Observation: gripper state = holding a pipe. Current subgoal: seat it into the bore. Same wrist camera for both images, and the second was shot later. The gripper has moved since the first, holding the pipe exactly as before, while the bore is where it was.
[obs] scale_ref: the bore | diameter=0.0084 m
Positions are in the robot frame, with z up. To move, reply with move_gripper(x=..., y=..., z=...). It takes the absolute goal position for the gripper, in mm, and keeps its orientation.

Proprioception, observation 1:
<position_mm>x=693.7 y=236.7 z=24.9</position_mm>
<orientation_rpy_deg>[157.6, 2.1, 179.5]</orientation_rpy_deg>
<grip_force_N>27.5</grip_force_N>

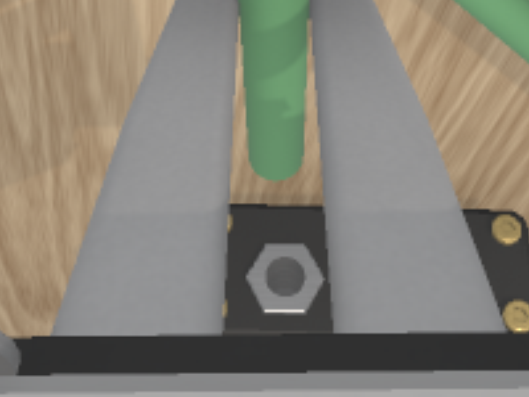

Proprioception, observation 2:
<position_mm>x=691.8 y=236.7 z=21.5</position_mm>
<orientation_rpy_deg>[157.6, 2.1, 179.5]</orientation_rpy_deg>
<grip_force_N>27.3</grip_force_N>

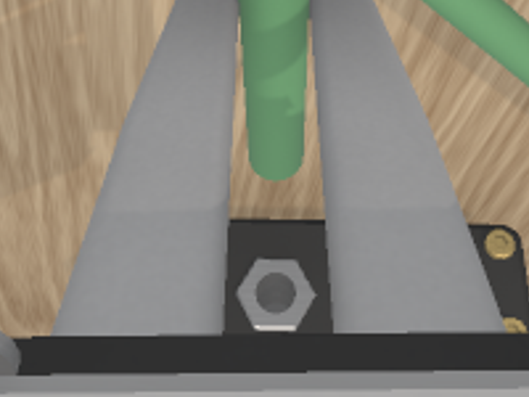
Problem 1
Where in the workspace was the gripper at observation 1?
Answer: x=693.7 y=236.7 z=24.9

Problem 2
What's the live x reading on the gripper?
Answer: 691.8

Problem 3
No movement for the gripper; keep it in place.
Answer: move_gripper(x=691.8, y=236.7, z=21.5)
